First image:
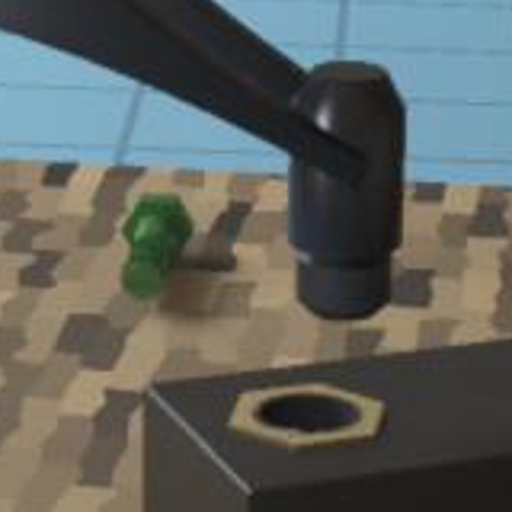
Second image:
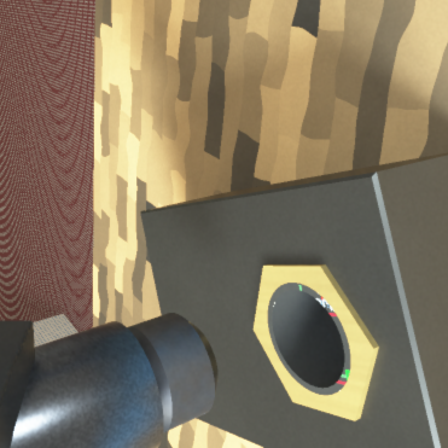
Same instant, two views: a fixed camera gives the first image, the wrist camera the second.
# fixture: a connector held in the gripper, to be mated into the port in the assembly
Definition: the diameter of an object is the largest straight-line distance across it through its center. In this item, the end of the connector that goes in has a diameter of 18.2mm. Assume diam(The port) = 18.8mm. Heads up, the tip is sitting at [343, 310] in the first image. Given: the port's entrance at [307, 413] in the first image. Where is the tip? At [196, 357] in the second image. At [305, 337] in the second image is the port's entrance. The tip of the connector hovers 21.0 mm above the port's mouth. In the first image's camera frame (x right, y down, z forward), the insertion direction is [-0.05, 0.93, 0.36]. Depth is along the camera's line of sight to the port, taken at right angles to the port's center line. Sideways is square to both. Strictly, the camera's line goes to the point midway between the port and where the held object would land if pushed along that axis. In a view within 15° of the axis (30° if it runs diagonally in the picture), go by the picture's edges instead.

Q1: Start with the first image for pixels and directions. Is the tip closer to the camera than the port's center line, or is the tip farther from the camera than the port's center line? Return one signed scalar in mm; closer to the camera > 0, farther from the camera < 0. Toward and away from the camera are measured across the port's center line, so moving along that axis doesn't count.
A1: -0.5

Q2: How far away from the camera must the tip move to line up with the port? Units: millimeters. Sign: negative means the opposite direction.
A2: -0.5

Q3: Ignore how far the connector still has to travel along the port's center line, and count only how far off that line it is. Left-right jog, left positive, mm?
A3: 6.4 mm

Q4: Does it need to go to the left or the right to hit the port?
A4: left
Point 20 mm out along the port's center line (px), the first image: [309, 315]
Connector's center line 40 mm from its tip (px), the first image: [348, 107]
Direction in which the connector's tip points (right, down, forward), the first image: [-0.05, 0.93, 0.35]
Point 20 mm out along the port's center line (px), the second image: [222, 372]
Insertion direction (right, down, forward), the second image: [0.86, -0.15, 0.50]
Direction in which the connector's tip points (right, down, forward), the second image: [0.86, -0.16, 0.49]
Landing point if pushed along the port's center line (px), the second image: [282, 324]
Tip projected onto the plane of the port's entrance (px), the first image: [340, 413]

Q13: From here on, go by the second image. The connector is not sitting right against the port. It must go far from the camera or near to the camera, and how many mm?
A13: Near to the camera, by 5.1 mm.

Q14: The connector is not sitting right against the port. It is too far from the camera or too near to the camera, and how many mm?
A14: Too far from the camera, by 5.1 mm.
